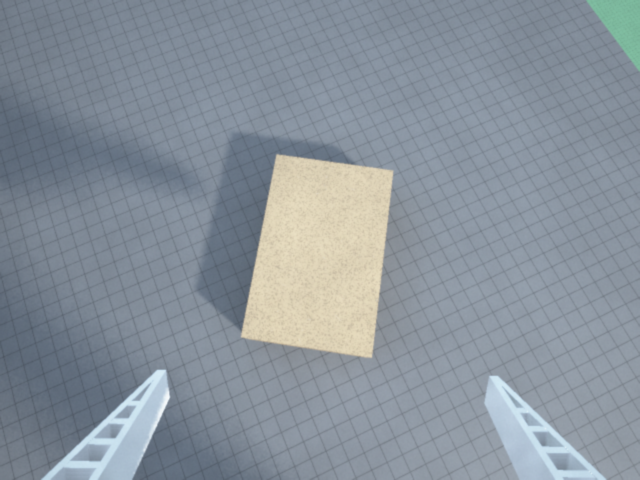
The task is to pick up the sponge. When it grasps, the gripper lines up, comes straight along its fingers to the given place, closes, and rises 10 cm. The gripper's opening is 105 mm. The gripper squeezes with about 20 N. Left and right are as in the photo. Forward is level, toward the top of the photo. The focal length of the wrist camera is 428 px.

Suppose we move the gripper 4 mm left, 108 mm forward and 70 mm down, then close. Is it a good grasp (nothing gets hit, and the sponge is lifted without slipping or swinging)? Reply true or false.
false

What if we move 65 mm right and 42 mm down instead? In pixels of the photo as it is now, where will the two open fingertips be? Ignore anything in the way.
(355, 377) and (603, 382)

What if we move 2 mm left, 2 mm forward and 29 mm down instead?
(189, 373) and (454, 378)
